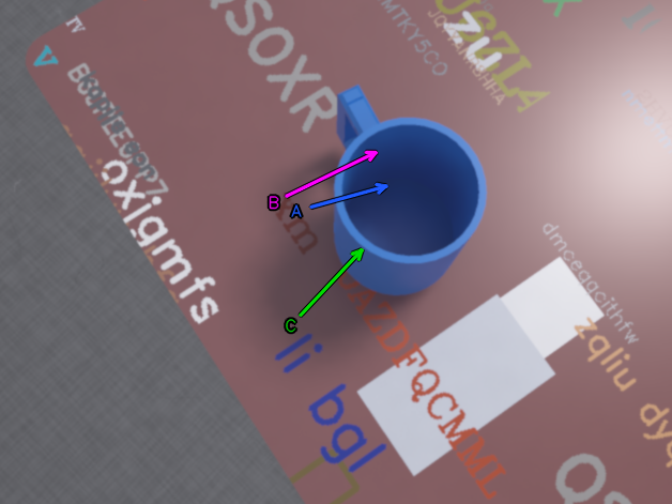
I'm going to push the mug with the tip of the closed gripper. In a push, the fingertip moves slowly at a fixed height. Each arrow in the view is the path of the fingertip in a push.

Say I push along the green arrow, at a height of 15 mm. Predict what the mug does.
It slides along with almost no turn.
